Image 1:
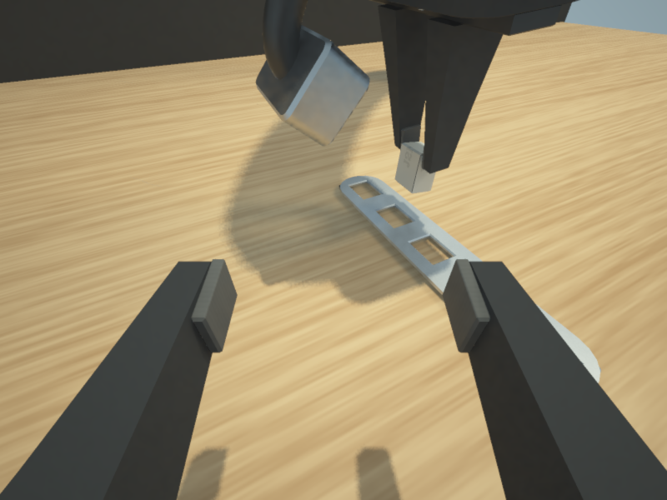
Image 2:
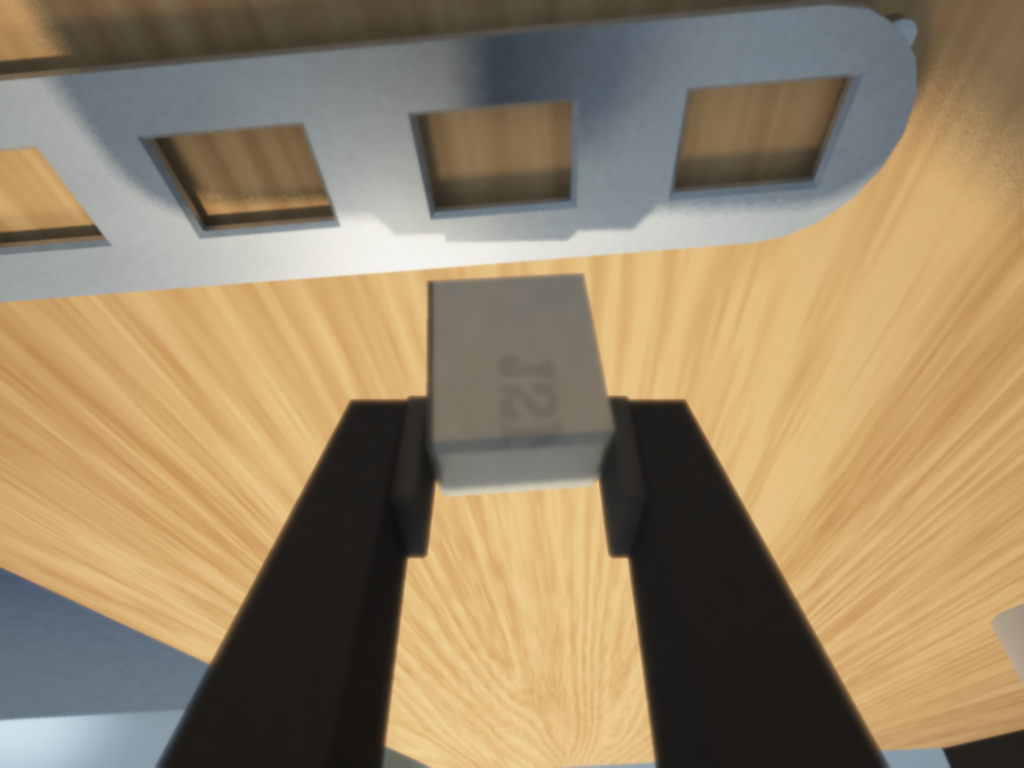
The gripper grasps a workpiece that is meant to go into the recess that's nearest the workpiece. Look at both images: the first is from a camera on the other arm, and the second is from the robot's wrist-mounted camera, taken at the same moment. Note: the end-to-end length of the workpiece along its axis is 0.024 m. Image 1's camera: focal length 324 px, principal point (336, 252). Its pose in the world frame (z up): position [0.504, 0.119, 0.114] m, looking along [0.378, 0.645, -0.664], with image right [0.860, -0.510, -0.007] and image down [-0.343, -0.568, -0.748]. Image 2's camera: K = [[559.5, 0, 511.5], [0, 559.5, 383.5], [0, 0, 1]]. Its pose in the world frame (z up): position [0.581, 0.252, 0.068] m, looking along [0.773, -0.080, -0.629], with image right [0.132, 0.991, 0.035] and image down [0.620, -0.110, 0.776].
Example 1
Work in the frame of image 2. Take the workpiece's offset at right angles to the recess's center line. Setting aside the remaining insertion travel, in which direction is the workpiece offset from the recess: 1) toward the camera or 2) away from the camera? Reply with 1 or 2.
2
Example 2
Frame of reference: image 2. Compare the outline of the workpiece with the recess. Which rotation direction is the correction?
Counterclockwise
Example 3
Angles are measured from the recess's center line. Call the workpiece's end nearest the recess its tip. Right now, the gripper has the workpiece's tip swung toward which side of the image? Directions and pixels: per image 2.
Left
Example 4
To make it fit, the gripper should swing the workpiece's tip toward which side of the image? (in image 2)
Right
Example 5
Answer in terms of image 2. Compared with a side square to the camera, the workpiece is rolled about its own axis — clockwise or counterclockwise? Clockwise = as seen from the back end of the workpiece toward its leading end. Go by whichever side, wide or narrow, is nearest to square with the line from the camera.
Clockwise
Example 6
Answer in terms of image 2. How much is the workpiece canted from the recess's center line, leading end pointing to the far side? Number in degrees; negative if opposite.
-6
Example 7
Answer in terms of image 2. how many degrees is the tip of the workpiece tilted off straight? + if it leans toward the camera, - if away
+6°
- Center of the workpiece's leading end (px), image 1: (411, 186)
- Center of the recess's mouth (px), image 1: (394, 215)
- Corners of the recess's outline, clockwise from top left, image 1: (375, 210), (394, 204), (413, 220), (394, 227)
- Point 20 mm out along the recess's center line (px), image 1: (398, 187)
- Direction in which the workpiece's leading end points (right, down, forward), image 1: [-0.08, 0.80, 0.60]
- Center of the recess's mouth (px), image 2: (498, 163)
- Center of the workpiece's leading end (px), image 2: (505, 306)
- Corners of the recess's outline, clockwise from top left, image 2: (415, 118), (573, 104), (571, 203), (435, 215)
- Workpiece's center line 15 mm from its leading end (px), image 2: (514, 402)
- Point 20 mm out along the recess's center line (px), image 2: (502, 253)
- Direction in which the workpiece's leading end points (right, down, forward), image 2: [-0.08, -0.84, 0.54]
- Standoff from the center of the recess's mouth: 18.4 mm
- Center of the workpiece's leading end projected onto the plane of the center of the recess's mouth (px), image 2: (502, 224)
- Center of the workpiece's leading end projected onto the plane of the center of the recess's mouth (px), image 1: (407, 211)
